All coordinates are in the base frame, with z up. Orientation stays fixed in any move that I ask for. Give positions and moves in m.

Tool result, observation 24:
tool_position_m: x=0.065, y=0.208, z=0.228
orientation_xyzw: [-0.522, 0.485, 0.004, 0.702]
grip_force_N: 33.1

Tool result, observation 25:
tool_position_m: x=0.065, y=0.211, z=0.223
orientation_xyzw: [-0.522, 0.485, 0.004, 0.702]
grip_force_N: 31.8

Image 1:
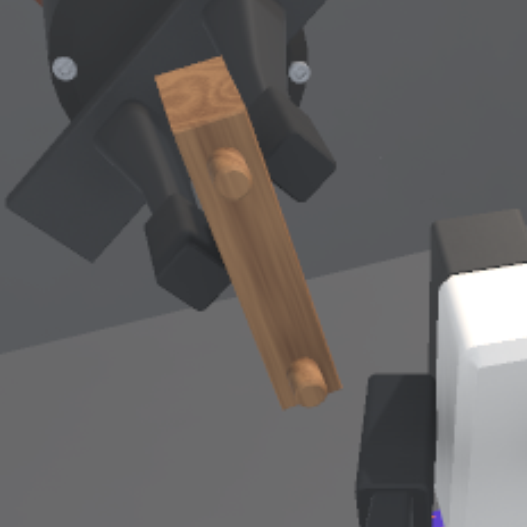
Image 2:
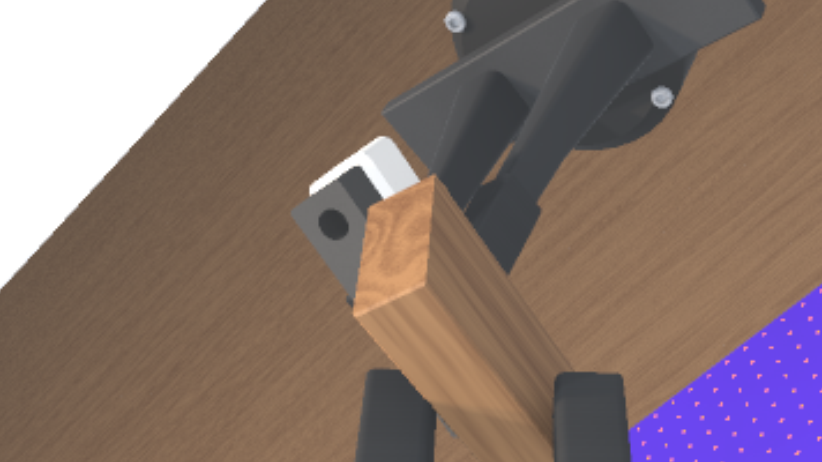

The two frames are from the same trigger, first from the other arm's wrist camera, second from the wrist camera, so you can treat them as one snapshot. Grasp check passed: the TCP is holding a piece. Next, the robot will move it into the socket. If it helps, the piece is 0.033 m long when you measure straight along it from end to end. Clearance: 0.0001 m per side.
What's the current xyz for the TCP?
x=0.065, y=0.211, z=0.223
